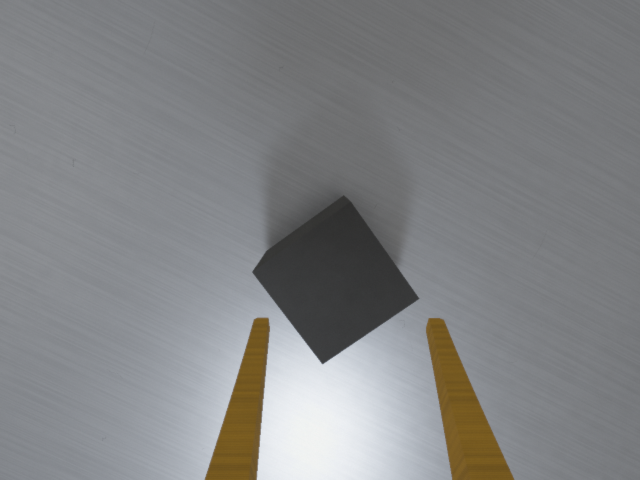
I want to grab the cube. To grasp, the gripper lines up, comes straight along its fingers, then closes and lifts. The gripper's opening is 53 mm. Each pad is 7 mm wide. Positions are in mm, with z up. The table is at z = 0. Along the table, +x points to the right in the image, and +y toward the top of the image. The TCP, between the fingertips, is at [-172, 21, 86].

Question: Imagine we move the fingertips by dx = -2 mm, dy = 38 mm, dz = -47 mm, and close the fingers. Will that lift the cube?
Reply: No

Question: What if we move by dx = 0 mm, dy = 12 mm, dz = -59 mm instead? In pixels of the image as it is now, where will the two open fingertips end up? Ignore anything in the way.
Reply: [283, 254] and [397, 255]

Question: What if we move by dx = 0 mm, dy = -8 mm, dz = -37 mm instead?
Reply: [279, 309] and [404, 310]

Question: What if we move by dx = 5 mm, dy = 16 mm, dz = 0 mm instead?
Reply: [282, 274] and [443, 275]
